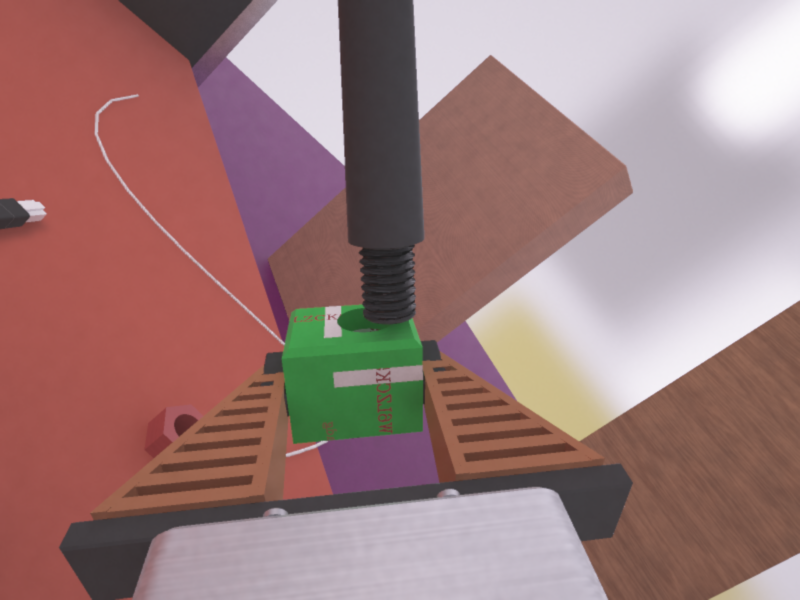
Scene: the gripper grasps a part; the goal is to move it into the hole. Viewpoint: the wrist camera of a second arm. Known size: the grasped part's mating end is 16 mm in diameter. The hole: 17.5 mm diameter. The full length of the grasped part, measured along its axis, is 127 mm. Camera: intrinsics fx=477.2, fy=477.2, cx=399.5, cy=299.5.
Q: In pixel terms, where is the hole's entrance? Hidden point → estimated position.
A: [365, 319]
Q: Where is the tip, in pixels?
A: [389, 314]
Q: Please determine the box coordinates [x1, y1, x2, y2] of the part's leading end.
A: [365, 306, 414, 324]
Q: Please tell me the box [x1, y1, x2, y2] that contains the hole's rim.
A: [337, 307, 394, 332]
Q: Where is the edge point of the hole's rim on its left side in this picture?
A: [336, 320]
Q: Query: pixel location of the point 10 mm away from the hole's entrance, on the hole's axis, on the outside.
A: [364, 288]
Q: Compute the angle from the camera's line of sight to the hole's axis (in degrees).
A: 65 degrees
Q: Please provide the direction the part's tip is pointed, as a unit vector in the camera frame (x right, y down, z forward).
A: [0.03, 0.94, 0.34]
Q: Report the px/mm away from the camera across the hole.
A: 1.4
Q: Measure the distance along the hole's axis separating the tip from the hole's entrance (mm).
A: 2.9 mm
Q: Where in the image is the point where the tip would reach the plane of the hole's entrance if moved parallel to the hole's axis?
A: [389, 323]
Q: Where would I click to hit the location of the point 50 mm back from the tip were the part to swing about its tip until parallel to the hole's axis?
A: [383, 135]
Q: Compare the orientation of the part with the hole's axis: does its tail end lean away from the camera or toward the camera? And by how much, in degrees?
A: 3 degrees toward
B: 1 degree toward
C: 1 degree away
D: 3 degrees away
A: D
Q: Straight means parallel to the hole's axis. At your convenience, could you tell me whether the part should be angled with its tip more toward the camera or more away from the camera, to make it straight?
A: Away
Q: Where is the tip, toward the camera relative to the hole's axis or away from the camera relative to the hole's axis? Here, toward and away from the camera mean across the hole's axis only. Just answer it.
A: toward
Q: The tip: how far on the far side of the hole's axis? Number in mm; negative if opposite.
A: -3.9
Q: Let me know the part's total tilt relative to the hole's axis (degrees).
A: 3 degrees
